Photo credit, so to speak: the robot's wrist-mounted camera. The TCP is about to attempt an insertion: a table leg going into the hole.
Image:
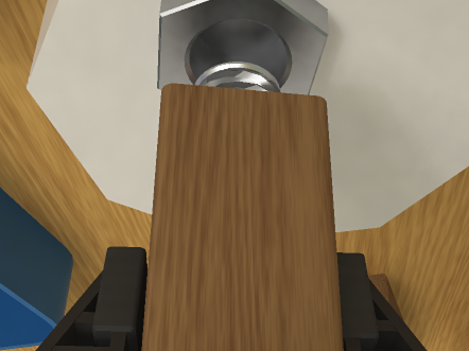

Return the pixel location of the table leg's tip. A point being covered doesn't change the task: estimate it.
(236, 95)

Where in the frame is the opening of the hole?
(237, 64)

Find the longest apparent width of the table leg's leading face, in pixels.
83

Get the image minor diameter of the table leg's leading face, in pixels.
63

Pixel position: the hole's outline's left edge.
(188, 62)

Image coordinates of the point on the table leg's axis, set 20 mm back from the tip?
(235, 188)

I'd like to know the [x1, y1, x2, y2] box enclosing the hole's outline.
[189, 22, 287, 101]

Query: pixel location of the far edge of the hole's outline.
(236, 100)

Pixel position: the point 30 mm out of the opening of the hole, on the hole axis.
(231, 207)

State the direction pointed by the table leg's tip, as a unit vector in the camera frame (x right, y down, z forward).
[0.02, -0.89, 0.45]

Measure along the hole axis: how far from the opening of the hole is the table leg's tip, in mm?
4.8 mm

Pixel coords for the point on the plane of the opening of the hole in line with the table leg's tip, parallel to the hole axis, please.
(237, 74)

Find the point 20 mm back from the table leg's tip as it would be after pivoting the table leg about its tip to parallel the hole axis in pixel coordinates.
(232, 188)

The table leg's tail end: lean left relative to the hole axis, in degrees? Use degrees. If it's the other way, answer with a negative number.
-1

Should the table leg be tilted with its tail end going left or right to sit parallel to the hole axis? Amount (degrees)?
1° left

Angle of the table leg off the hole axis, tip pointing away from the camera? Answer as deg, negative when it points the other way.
0

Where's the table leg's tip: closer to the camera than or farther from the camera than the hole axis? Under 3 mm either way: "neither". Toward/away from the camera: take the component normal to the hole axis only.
neither

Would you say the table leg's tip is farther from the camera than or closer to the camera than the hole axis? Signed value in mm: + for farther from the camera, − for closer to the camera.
2.3

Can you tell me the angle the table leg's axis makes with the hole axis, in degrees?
2
